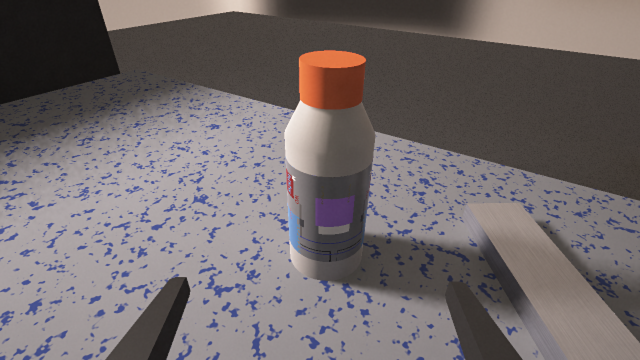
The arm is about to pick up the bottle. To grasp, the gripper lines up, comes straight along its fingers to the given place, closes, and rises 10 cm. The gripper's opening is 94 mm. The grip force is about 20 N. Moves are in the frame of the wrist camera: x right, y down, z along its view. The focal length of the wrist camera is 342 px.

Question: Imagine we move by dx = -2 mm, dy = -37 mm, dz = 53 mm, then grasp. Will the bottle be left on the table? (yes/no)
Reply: no
